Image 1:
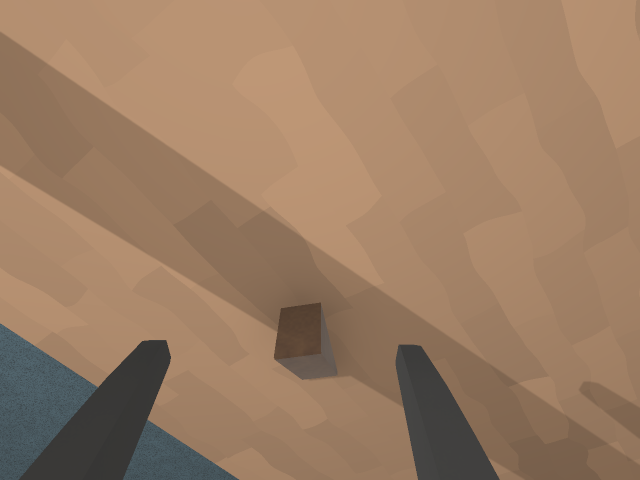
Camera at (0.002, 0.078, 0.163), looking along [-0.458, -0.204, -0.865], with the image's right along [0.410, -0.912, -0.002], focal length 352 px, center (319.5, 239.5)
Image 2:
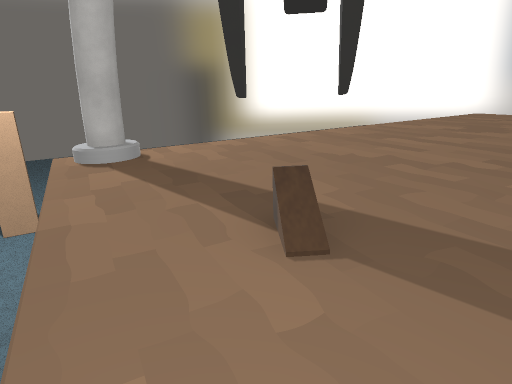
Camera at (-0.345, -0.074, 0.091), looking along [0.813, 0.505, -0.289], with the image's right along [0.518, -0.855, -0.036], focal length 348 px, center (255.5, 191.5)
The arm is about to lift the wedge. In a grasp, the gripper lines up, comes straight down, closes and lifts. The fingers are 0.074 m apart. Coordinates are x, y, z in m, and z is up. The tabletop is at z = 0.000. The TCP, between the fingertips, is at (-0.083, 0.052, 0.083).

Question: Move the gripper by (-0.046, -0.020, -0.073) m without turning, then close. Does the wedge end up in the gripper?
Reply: Yes.

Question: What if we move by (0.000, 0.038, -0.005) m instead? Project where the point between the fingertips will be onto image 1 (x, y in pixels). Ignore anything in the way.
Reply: (174, 302)

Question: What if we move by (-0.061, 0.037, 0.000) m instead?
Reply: (136, 425)

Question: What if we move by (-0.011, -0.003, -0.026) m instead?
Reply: (286, 322)

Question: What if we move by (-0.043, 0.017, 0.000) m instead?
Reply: (199, 412)

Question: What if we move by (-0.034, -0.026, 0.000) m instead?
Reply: (313, 427)

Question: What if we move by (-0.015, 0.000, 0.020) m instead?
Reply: (258, 436)

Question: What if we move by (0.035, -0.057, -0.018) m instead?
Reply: (473, 294)
